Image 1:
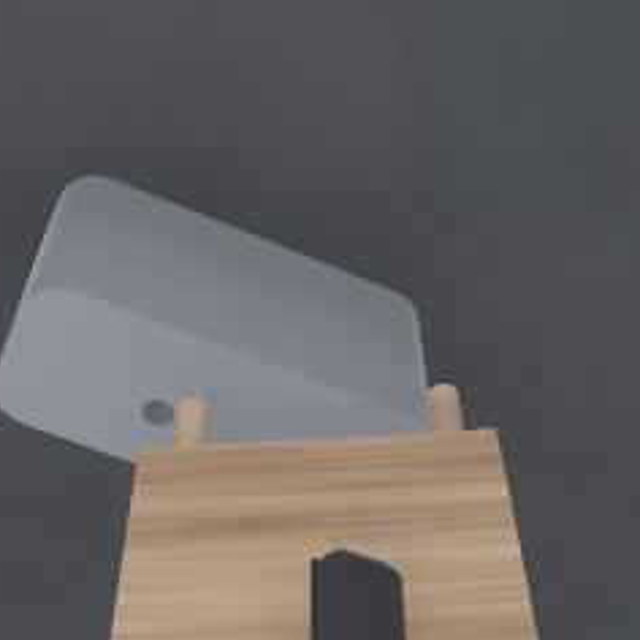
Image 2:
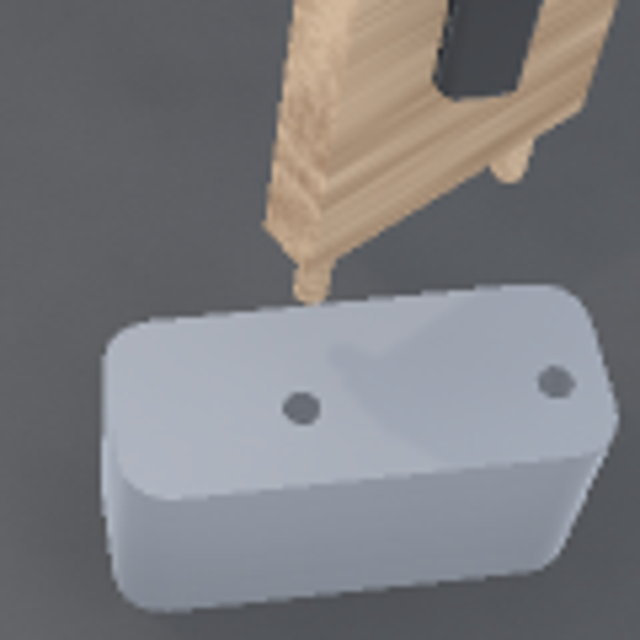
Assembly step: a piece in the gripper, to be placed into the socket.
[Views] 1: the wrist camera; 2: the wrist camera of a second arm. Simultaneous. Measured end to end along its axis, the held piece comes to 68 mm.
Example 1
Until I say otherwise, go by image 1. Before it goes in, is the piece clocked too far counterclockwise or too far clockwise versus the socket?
counterclockwise
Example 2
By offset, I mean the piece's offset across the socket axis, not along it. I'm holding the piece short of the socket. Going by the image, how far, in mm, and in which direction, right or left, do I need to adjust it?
9 mm, left
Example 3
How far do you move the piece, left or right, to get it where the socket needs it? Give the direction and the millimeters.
9 mm left
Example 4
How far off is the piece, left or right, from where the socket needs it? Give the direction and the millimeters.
9 mm right
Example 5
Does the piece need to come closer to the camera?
No.
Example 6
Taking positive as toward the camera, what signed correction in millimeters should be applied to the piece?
-20 mm
